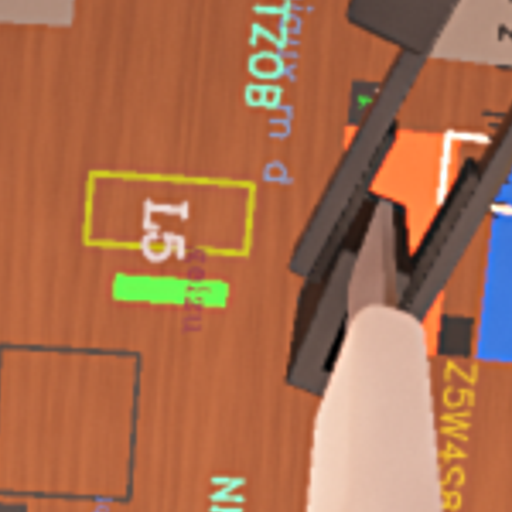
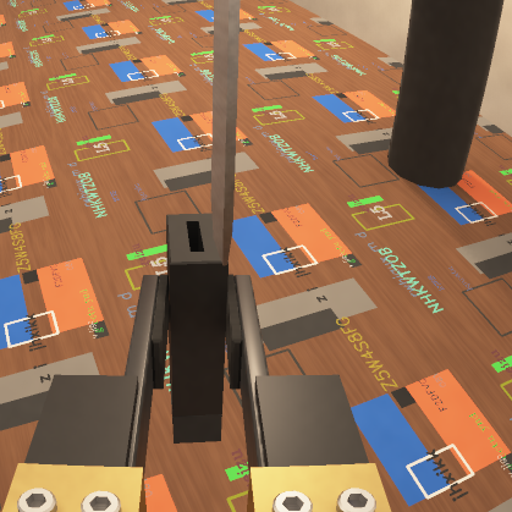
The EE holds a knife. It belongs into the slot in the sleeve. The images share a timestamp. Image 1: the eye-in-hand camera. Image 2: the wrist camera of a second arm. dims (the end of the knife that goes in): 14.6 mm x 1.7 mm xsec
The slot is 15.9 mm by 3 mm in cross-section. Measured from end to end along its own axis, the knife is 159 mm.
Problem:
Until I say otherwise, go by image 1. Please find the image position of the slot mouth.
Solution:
(347, 330)
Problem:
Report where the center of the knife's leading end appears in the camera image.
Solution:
(370, 232)
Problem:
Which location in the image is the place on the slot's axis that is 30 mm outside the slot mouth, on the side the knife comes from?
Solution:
(345, 391)
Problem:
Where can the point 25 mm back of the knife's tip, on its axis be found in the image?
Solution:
(370, 273)
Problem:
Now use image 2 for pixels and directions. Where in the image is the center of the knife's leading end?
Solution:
(220, 251)
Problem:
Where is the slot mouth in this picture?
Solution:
(194, 235)
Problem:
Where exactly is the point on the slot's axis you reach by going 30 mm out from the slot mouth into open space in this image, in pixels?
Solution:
(195, 105)
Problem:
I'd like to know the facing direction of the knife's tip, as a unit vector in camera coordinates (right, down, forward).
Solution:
[-0.01, 0.83, 0.56]
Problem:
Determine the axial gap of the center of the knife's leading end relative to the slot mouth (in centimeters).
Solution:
0.52
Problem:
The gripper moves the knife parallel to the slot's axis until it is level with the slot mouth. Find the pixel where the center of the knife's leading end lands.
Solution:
(219, 274)
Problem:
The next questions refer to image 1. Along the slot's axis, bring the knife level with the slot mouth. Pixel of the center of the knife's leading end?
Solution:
(370, 224)
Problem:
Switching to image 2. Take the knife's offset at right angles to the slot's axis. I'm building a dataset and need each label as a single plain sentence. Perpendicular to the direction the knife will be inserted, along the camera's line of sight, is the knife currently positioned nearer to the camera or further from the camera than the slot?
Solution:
It is positioned nearer to the camera.
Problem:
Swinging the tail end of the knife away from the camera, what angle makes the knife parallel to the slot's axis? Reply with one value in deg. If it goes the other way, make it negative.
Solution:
0
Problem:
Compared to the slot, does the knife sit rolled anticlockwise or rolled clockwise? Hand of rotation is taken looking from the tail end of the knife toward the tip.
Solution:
Anticlockwise
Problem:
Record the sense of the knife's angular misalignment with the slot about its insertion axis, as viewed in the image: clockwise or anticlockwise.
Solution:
anticlockwise
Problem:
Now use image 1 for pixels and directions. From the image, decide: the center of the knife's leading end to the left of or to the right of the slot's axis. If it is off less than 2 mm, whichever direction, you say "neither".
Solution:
Right
